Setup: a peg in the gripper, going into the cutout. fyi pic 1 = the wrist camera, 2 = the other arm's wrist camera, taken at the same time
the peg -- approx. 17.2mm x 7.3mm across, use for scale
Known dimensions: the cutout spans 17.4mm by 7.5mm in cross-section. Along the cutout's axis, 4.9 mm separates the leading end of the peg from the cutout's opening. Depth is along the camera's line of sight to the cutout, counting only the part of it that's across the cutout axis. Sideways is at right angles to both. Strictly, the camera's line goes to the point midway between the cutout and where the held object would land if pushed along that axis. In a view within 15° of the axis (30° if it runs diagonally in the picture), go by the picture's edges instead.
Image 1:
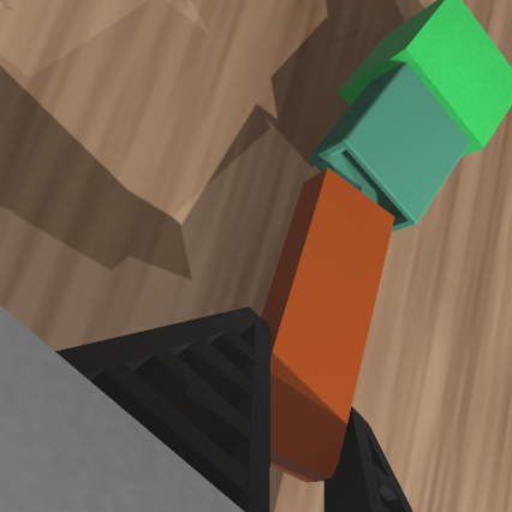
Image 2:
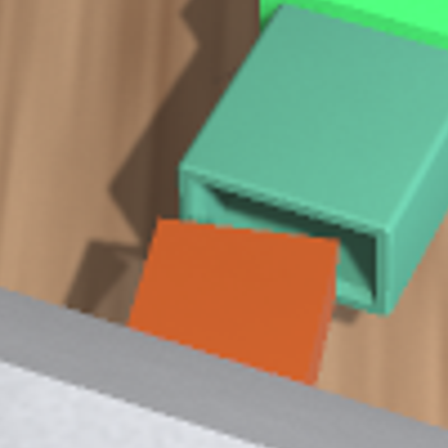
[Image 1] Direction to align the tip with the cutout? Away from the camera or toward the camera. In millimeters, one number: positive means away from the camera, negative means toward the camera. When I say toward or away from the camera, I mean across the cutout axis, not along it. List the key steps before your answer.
Image 1: tip at (349, 199), cutout at (362, 191)
Image 2: tip at (247, 260), cutout at (283, 243)
Let g be the gap along the axis, d the offset away from image 1's camera, and s the offset to the right in image 1
s ≈ -0.9 mm
In image 1 it looks 2.7 mm out along the axis: 0.81 g + 0.59 d = 2.7
In image 2 it looks -2.1 mm across the axis (right is positive): 0.66 d + 0.75 s = -2.1
Solving: g = 4.9 mm, d = -2.2 mm
Answer: 2.2

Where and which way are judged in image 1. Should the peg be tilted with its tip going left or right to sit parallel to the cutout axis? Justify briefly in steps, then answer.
Tip at (349, 199)
50 mm back along its center line: (281, 449)
If it were straight, that would be at (194, 410)
The difference has a component of 92.6 px right
At about 6.38 px/mm, that's 92.6 / 6.38 = 14.5 mm
Its rear end leans asin(14.5 / 50) = 17° that way, so its tip points left
Answer: right

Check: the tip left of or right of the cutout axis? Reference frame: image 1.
left

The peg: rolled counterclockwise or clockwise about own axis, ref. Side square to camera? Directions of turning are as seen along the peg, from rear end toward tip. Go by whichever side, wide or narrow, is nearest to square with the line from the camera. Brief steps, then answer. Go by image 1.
Across its tip, its midline runs from (315, 175) to (381, 223)
Square to the camera, that would run from (305, 188) to (393, 211)
So it's rolled about 32° clockwise
Answer: clockwise
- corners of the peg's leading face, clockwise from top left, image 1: (303, 182), (327, 167), (394, 216), (369, 229)
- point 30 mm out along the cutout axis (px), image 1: (279, 303)
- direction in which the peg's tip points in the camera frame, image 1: [0.25, -0.84, 0.49]
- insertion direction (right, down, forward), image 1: [0.52, -0.72, 0.45]
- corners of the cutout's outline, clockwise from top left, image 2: (199, 190), (367, 241), (366, 296), (202, 245)
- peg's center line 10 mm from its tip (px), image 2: (230, 324)
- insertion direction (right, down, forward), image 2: [0.39, -0.77, 0.51]
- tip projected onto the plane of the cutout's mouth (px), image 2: (267, 226)
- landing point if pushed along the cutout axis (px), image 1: (361, 183)

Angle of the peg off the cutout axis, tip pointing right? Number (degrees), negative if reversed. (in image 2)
-10
